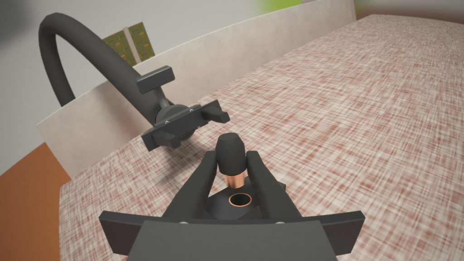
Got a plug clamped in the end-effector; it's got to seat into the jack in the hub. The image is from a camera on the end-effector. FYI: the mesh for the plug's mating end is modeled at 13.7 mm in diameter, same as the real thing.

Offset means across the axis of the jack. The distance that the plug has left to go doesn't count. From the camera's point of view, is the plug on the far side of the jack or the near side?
The far side
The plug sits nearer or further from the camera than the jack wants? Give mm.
Further, 4 mm.
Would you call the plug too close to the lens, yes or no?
No
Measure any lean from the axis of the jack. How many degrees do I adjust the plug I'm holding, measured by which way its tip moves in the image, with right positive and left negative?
-5°
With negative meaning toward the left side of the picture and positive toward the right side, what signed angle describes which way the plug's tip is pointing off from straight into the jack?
+5°
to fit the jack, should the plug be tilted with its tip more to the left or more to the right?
left
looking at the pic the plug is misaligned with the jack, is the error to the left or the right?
to the left
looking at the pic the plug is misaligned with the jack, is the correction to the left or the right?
to the right
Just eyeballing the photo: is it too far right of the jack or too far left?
It's too far left.
